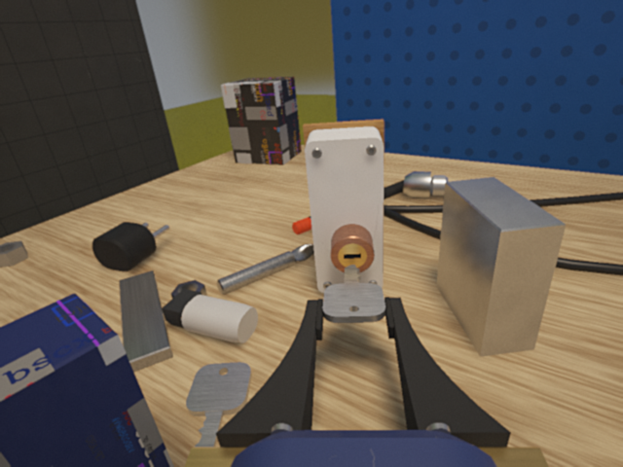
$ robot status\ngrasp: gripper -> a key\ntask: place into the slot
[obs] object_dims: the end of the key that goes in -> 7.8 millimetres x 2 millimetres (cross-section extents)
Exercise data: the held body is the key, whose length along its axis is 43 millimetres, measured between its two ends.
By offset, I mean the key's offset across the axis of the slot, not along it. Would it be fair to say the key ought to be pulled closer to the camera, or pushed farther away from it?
pulled
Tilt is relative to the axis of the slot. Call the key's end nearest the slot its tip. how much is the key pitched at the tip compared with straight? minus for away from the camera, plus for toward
-5°
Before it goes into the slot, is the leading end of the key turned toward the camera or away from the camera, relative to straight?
away
